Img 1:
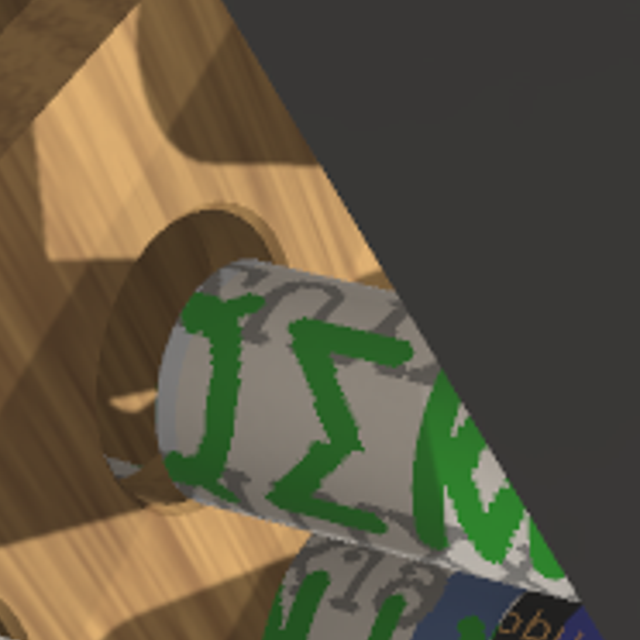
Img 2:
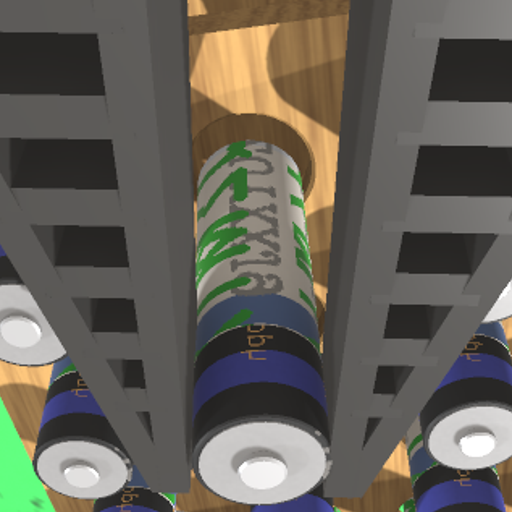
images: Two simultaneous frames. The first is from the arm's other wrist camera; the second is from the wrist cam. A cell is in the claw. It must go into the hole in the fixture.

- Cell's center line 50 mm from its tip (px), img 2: [262, 465]
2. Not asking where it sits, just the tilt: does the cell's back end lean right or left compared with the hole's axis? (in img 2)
Right
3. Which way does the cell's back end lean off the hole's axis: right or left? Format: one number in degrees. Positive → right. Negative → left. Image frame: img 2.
1.8
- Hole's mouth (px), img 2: [249, 173]
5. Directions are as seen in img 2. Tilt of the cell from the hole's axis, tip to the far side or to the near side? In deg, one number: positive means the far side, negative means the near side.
0.1
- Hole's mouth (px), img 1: [203, 361]
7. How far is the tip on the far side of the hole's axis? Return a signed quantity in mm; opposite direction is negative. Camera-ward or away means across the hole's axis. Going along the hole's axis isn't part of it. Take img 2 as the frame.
1.2
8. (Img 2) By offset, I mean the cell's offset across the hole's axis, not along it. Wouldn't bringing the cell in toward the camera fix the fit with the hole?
Yes
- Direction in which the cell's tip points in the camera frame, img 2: [-0.02, -0.74, 0.67]
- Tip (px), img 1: [227, 381]
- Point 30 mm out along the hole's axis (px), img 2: [247, 317]
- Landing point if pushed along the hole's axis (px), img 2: [249, 180]
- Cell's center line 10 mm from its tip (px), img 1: [382, 419]
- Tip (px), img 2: [249, 185]
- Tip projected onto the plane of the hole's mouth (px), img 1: [209, 377]
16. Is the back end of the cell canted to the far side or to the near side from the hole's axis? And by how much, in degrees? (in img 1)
Far side, 1.2 deg
